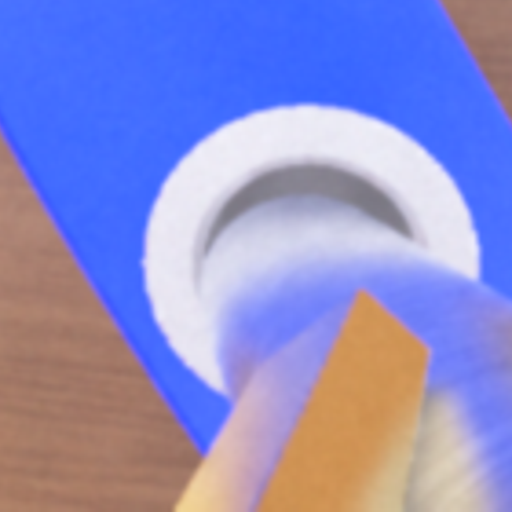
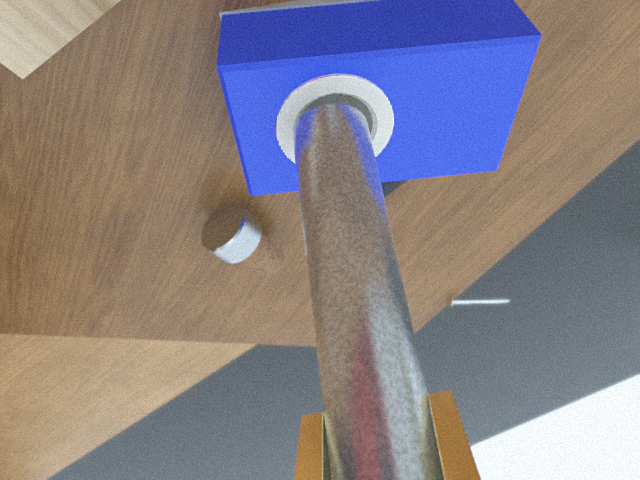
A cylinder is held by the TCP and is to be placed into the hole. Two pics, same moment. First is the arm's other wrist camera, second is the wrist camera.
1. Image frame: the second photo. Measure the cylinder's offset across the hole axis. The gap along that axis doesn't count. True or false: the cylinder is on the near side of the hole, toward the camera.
True
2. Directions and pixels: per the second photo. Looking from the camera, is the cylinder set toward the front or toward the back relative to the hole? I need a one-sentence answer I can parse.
It is set toward the front.
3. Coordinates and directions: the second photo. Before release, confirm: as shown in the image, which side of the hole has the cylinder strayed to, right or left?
Left
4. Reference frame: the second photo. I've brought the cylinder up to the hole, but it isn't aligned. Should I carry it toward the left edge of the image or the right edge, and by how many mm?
The right edge, 2.0 mm
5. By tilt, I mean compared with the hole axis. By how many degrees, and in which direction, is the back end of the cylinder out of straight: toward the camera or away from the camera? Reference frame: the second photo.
11°, away from the camera
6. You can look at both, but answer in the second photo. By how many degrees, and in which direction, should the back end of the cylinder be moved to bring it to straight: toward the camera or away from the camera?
11°, toward the camera
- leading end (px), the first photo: (305, 298)
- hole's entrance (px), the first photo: (311, 269)
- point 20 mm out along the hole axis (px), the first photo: (309, 313)
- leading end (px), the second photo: (330, 131)
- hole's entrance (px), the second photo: (335, 130)
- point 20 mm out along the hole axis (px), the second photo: (341, 166)
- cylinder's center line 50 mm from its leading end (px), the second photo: (351, 256)
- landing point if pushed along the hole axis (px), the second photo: (329, 125)
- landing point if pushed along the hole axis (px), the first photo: (306, 290)
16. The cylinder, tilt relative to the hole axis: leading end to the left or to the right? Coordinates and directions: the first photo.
left
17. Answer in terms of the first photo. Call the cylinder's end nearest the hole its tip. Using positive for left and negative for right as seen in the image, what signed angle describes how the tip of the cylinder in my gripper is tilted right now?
8°
